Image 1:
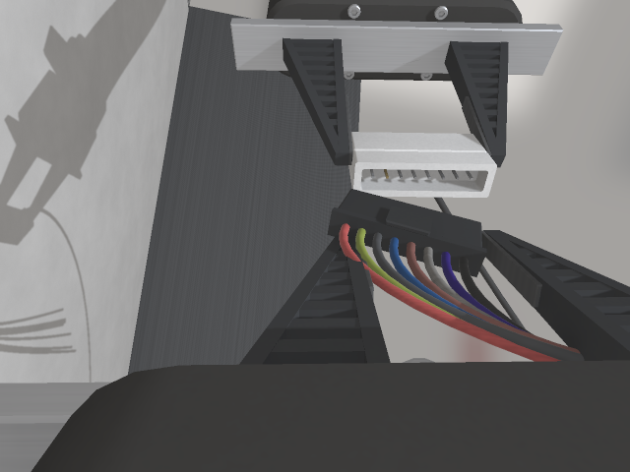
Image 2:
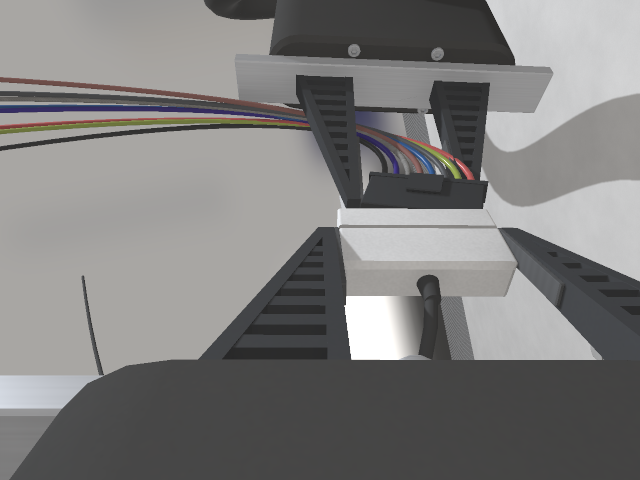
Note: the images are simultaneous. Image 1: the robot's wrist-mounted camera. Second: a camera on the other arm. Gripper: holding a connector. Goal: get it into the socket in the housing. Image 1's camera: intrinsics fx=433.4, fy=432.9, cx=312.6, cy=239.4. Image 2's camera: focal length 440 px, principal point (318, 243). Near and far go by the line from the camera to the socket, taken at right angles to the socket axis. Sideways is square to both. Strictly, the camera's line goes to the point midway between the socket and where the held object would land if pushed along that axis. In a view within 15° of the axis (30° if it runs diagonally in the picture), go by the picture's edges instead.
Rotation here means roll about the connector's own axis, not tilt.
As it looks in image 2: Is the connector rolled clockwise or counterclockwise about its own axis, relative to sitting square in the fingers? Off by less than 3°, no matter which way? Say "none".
Counterclockwise
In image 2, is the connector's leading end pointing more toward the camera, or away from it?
Toward
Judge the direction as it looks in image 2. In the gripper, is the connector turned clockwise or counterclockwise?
Counterclockwise
